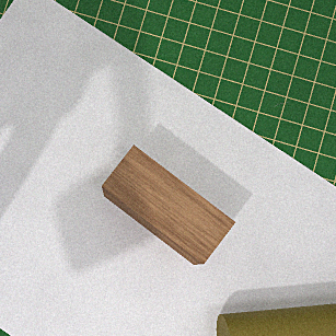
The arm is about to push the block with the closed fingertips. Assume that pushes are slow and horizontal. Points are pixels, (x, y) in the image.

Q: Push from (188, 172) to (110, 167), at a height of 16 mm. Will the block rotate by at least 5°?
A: Yes
